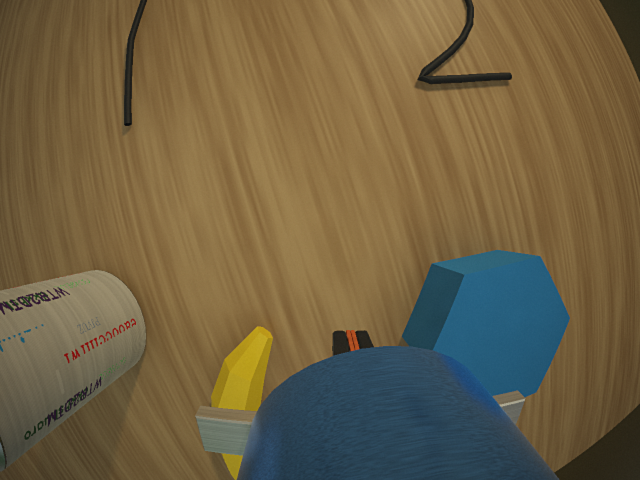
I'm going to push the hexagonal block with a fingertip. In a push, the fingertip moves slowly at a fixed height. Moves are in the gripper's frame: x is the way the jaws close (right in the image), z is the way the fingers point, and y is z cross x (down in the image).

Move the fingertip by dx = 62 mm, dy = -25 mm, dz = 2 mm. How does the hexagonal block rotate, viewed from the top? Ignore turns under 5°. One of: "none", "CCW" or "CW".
CW

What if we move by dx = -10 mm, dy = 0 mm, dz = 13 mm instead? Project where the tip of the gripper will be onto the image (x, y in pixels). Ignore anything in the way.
(327, 330)

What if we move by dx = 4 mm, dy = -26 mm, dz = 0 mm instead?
(361, 287)

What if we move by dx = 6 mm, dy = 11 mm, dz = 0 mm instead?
(362, 360)

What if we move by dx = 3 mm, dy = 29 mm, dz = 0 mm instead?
(353, 391)
